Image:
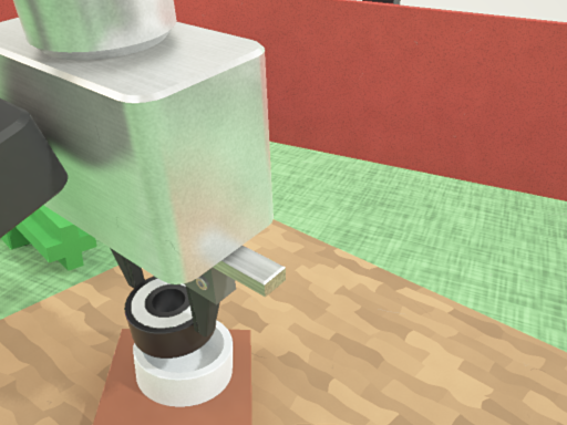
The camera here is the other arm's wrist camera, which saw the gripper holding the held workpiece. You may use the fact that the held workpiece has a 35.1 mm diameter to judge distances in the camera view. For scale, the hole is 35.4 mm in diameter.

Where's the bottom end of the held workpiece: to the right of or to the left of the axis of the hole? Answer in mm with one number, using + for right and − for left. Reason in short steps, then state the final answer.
Lower end at (174,325), hole at (183,343)
Gap along the axis ≈ 12.7 mm
Pushed straight in, it lands at (176,348)
Its miss has a component of 7.8 px left
Scale that way ≈ 2.35 px/mm
Offset = 7.8 / 2.35 = 3.3 mm
Final answer: -3.3
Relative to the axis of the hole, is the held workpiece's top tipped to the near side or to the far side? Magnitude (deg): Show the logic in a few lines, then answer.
If it were straight, the held workpiece would be seen about 50° from end-on
It's seen about 44° from end-on
Its top leans 50 - 44 = 6° to the near side, so its lower end points to the far side
Final answer: 6° to the near side
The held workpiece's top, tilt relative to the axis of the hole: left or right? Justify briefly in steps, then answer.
Lower end at (174,325)
10 mm back along its center line: (170,308)
If it were straight, that would be at (173,306)
The difference has a component of 2.9 px left
At about 2.51 px/mm, that's 2.9 / 2.51 = 1.2 mm
Its top leans asin(1.2 / 10) = 7° that way, so its lower end points right
Final answer: left
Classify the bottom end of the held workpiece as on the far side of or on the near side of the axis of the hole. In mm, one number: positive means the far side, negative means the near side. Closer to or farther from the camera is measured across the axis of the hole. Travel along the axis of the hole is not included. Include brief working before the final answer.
Lower end at (174,325), hole at (183,343)
Gap along the axis ≈ 12.7 mm
Pushed straight in, it lands at (176,348)
Its miss has a component of 4.2 px to the near side
Scale that way ≈ 1.56 px/mm
Offset = 4.2 / 1.56 = 2.7 mm
Final answer: -2.7
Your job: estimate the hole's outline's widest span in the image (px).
82
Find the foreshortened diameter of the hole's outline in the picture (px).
54
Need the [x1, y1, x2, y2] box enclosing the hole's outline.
[141, 317, 224, 372]
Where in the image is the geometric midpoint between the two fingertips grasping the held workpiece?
(169,307)
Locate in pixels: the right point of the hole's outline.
(224,339)
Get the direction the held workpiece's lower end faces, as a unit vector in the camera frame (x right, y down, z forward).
[0.04, 0.78, 0.63]
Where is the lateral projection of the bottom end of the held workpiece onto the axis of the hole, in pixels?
(182,320)
